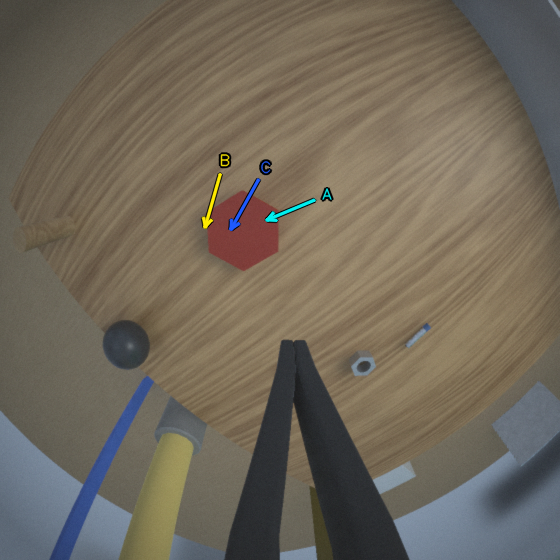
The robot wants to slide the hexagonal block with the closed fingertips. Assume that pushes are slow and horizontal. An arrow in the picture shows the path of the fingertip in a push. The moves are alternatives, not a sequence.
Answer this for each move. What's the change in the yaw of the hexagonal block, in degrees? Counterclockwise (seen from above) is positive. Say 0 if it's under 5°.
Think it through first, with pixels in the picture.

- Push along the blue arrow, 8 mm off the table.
Center of mass: (243, 230)
Path: (258, 179) to (231, 228)
Looking along the push, its line passes 13 mm right of the center of mass.
Pushing on the right turns it counterclockwise.
Answer: 31

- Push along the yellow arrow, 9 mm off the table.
Center of mass: (243, 230)
Path: (220, 174) to (205, 226)
Looking along the push, its line passes 42 mm right of the center of mass.
Pushing on the right turns it counterclockwise.
Answer: 27
